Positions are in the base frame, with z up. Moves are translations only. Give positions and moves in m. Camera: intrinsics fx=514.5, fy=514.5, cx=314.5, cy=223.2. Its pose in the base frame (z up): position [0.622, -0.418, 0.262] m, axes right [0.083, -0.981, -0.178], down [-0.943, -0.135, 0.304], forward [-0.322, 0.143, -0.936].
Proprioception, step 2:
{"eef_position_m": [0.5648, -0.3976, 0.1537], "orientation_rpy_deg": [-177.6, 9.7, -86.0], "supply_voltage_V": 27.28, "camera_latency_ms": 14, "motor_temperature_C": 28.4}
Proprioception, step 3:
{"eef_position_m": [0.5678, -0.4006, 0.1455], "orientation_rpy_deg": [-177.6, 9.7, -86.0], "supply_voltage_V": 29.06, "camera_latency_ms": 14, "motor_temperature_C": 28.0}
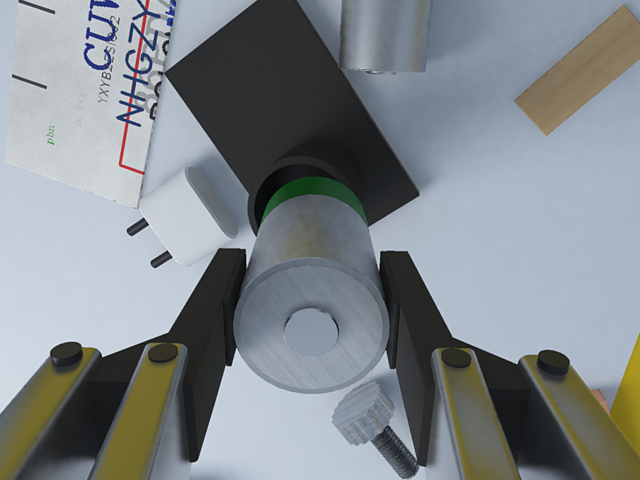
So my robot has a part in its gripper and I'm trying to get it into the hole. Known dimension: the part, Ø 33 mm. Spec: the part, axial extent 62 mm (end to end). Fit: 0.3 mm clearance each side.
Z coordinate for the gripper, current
0.1455 m
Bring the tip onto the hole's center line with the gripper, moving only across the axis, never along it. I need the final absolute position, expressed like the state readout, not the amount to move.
[0.5680, -0.3942, 0.1459]
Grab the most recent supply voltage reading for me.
29.06 V
